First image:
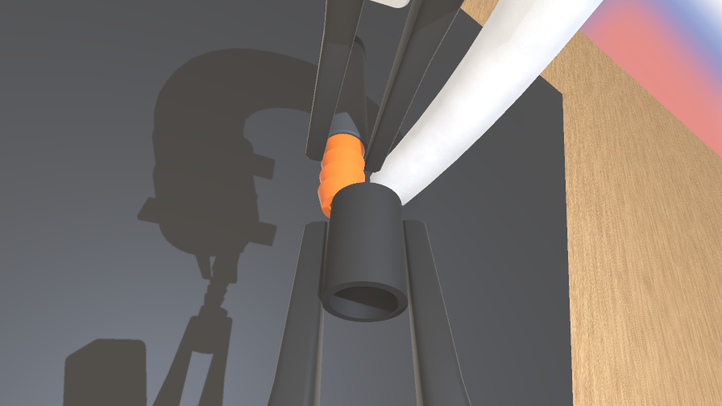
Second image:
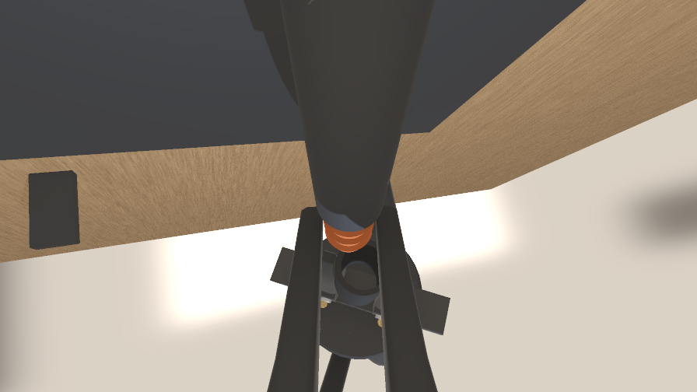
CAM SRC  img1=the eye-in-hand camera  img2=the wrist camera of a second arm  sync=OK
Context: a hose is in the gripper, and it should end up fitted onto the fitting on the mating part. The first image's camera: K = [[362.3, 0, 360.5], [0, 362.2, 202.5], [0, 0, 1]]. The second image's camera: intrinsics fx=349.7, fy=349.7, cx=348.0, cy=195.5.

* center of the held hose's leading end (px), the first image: (366, 206)
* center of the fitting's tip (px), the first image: (341, 208)
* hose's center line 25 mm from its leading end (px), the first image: (364, 289)
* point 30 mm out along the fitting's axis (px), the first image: (337, 300)
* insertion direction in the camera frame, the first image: [-0.01, -0.72, 0.69]
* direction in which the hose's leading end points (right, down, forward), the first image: [0.03, -0.74, 0.67]
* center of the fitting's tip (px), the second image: (348, 235)
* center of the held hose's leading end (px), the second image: (363, 266)
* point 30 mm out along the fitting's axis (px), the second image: (347, 259)
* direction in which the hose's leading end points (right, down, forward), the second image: [0.04, -0.40, -0.92]
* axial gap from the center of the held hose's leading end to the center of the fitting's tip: 5.9 mm
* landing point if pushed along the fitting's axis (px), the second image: (364, 262)
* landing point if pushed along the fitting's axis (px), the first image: (366, 191)
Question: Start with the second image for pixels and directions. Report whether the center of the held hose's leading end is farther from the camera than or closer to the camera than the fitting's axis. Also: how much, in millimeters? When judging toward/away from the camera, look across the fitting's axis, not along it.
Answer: closer, 8.2 mm
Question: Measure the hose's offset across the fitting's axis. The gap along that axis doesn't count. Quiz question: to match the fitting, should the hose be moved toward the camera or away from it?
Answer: Away from it
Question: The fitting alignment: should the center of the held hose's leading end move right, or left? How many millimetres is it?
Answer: left, 6.2 mm
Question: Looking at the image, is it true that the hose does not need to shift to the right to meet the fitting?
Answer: Yes
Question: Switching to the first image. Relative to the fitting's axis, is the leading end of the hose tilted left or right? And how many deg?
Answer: right, 2°
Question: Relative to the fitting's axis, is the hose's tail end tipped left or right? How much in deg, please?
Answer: left, 2°
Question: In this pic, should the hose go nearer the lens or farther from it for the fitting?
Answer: Farther
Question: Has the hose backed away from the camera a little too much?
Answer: No
